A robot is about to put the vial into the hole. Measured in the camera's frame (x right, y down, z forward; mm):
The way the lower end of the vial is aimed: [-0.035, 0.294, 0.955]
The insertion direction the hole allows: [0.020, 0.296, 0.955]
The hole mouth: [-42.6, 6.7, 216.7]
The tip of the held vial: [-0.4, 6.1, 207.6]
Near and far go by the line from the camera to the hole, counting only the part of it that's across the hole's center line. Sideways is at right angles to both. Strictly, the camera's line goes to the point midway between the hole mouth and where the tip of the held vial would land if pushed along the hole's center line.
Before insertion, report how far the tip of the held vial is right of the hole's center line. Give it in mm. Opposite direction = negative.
38
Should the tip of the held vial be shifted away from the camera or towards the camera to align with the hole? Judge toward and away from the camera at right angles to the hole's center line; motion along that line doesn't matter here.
Away
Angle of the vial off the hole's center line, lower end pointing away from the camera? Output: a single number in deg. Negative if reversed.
1
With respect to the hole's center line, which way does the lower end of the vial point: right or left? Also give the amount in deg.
3° left
